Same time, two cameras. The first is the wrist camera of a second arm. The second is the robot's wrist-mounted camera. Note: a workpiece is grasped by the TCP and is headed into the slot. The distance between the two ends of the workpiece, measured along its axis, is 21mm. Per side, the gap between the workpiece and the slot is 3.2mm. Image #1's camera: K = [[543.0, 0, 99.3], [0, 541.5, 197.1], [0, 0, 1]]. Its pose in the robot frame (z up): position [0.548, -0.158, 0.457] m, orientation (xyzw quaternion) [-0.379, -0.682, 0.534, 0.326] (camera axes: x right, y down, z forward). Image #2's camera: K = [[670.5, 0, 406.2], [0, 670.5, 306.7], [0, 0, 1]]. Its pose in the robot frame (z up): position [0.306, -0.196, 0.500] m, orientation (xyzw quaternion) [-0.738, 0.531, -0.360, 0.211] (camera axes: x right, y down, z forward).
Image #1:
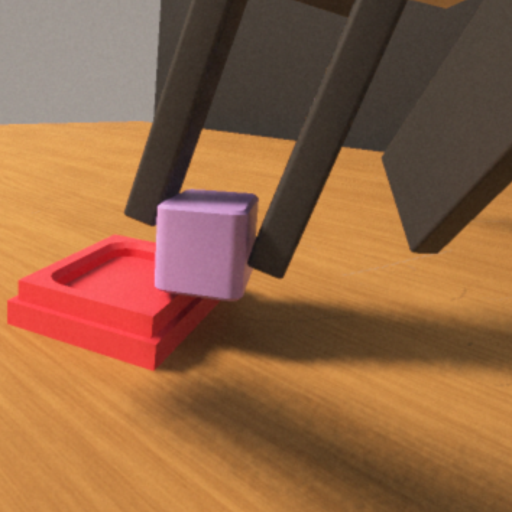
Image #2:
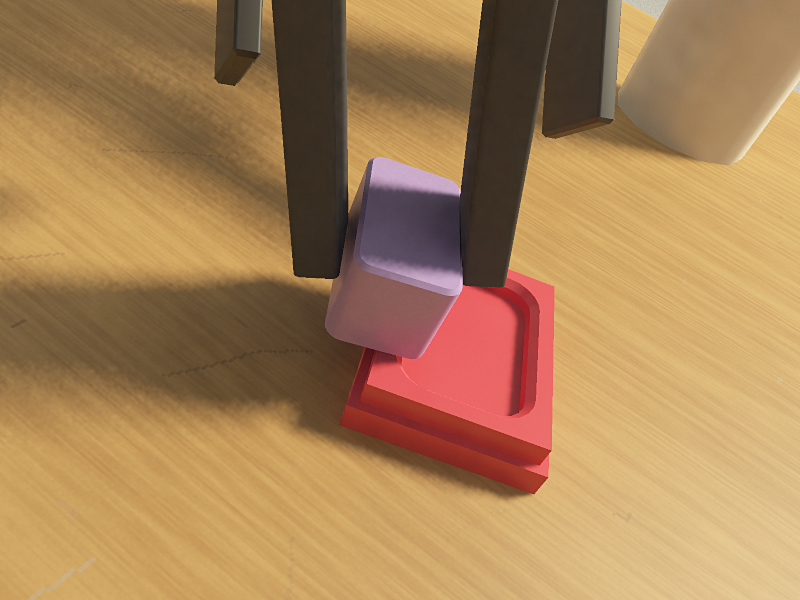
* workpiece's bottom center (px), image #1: (207, 278)
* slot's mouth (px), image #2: (474, 328)
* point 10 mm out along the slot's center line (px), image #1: (131, 233)
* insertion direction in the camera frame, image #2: [-0.31, 0.69, 0.65]
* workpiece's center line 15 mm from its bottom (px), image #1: (210, 222)
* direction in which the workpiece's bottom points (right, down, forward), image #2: [-0.34, 0.64, 0.69]
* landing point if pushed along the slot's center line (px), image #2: (377, 294)

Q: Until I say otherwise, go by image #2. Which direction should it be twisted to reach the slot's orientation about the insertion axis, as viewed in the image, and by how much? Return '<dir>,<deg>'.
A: clockwise,9.0
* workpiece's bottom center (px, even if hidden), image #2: (379, 289)

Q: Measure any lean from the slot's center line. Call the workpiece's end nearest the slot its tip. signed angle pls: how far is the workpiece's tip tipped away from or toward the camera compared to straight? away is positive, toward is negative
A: +2.9°

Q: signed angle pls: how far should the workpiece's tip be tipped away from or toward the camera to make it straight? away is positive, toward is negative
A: -2.9°
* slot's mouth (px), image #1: (129, 267)
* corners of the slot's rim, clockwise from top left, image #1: (47, 278), (121, 240), (200, 257), (141, 302)
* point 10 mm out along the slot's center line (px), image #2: (491, 296)
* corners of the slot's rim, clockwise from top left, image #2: (430, 252), (534, 292), (527, 420), (398, 373)
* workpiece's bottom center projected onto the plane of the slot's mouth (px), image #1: (207, 283)
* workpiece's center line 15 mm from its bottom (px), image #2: (403, 240)

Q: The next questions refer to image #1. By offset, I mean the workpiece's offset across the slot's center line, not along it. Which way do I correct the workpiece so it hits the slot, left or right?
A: left

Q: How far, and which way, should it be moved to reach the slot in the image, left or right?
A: 21 mm left
